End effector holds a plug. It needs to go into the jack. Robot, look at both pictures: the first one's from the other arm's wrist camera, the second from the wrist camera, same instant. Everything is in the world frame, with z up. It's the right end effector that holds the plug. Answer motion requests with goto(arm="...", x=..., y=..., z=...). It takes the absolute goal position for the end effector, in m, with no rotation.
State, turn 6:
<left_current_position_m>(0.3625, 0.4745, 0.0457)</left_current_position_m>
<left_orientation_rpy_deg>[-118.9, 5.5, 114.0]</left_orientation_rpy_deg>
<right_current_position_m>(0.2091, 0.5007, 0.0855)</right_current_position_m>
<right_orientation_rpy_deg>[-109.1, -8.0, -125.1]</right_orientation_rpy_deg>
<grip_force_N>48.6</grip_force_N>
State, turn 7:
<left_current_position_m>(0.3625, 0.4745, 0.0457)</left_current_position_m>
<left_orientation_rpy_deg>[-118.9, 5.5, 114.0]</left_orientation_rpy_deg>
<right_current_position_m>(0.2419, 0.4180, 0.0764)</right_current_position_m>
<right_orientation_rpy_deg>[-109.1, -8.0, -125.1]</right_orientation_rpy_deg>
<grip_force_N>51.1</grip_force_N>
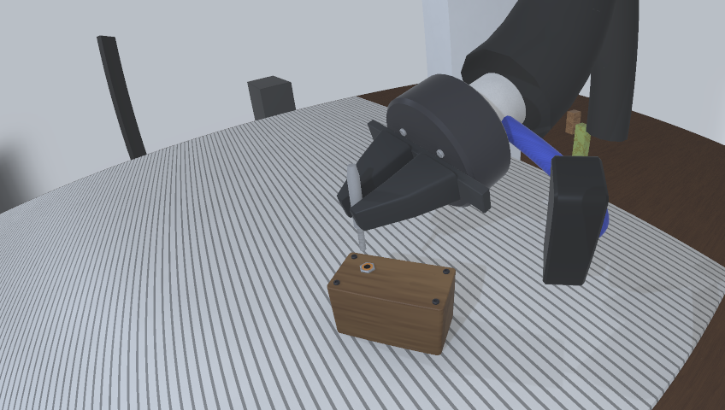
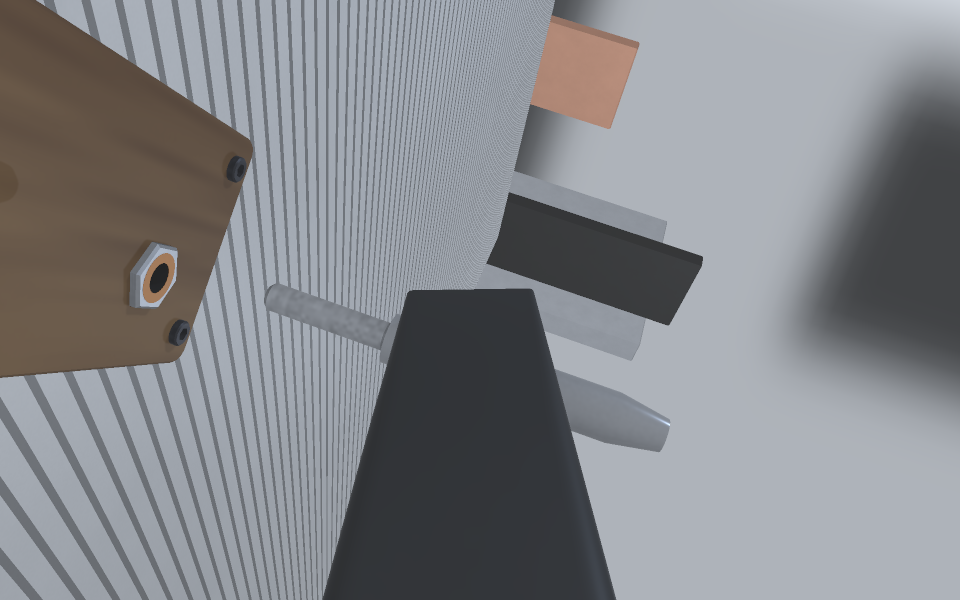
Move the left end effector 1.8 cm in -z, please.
goto(arm="left", x=0.3625, y=0.4745, z=0.0277)
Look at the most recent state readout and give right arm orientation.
[-109.1, -8.0, -125.1]
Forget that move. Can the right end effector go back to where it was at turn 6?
goto(arm="right", x=0.2091, y=0.5007, z=0.0855)
